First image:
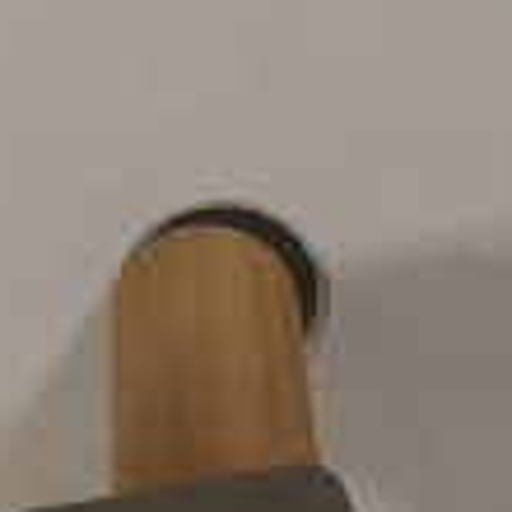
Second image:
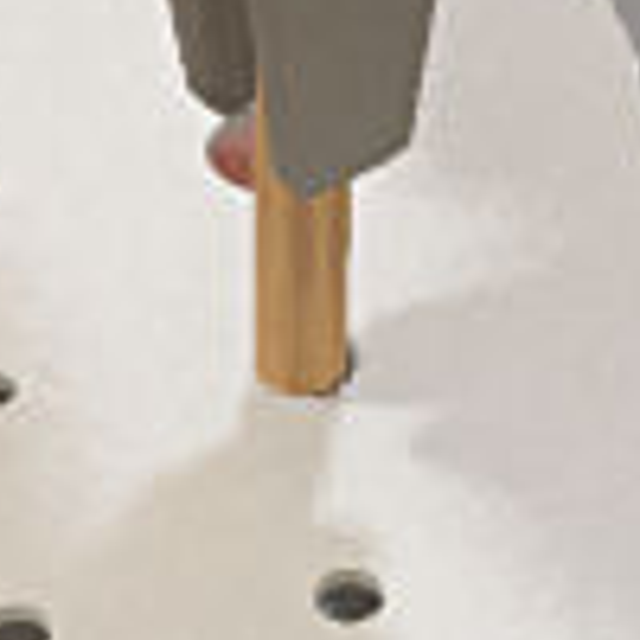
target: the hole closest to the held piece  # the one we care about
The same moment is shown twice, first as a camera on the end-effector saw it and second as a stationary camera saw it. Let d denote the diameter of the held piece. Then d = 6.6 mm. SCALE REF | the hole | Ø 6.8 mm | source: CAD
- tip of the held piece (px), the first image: (204, 311)
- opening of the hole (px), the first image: (223, 301)
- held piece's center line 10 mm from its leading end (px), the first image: (213, 448)
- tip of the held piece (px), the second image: (299, 361)
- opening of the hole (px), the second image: (307, 358)
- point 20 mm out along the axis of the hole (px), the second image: (304, 147)
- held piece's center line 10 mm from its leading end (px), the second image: (301, 260)
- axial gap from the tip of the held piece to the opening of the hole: 0.3 mm
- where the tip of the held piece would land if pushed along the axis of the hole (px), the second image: (299, 363)
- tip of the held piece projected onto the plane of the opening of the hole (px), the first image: (203, 308)
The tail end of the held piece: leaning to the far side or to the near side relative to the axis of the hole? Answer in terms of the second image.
near side
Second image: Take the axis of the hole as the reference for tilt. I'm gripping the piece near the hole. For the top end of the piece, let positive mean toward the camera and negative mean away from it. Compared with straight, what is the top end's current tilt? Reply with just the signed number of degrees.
2
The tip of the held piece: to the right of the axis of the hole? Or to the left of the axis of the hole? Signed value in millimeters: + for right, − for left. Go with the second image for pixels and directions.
-0.5
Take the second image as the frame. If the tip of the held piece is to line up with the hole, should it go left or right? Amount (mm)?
0.5 mm right
